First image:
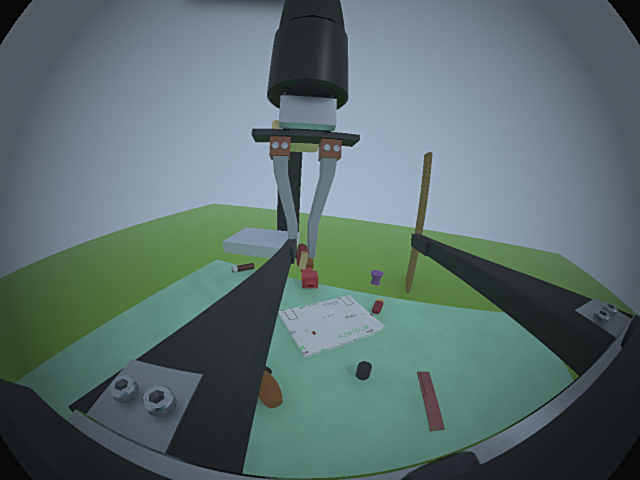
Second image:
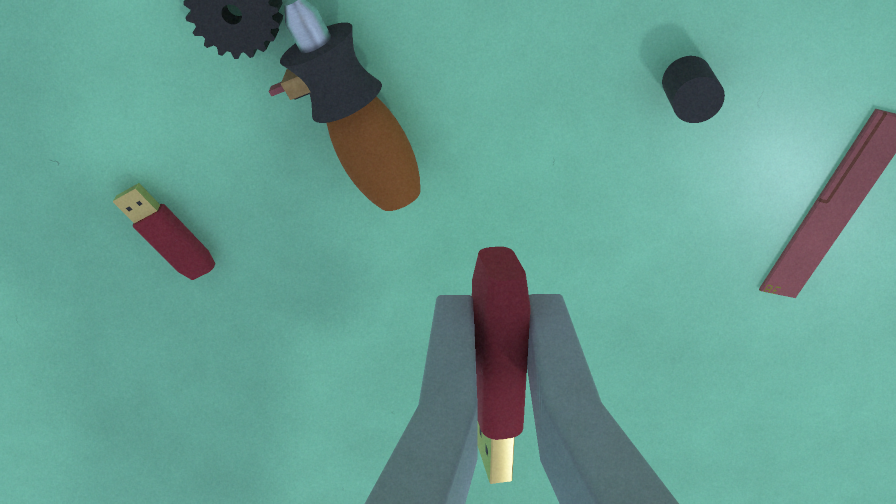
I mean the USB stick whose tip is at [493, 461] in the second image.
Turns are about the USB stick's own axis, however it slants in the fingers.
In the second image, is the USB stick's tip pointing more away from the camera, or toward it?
Away

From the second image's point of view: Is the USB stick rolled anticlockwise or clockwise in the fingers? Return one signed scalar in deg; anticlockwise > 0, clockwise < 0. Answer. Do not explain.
11

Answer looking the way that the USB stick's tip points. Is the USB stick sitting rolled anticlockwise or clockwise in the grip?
Anticlockwise
